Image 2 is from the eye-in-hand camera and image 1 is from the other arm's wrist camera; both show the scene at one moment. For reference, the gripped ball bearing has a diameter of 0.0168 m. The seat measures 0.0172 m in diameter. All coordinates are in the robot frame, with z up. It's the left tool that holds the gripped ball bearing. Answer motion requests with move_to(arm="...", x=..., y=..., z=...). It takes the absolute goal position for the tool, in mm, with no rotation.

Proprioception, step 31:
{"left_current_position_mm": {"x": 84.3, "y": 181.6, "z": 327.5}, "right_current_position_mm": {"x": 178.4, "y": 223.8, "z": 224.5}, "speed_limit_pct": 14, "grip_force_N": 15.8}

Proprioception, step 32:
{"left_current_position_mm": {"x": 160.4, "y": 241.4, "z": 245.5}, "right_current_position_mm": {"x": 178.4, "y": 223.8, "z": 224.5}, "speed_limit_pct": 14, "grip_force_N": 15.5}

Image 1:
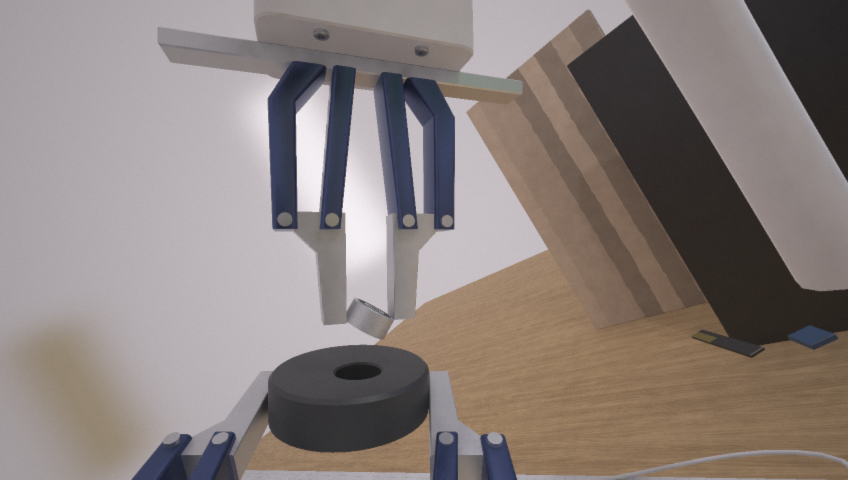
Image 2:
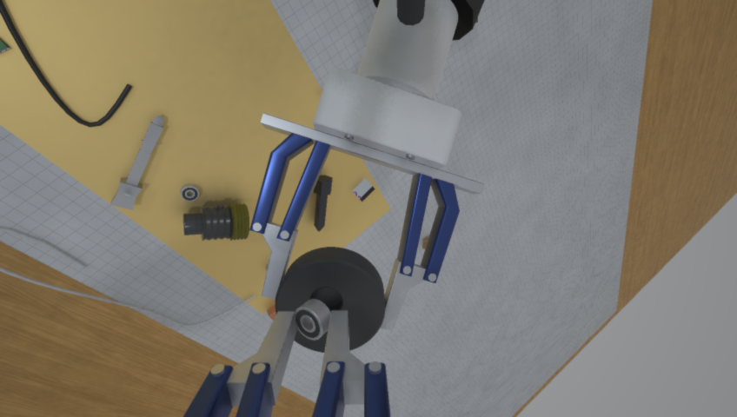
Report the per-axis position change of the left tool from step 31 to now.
{"x": 76.1, "y": 59.8, "z": -82.0}
